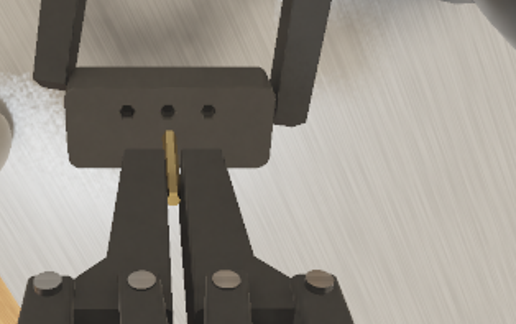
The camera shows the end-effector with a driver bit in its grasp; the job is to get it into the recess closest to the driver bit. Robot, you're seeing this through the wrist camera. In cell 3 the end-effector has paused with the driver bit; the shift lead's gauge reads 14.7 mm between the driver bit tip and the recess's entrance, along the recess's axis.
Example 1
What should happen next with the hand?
It's lined up and straight, so guide it straight in.
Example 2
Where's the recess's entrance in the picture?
(167, 112)
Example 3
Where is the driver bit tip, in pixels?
(169, 136)
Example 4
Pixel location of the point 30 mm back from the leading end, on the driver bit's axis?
(173, 196)
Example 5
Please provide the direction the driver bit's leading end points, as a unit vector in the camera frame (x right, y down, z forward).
[-0.01, -0.51, 0.86]
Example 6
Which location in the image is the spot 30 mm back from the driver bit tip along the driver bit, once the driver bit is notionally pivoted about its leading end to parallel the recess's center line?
(172, 196)
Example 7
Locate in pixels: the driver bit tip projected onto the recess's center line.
(169, 135)
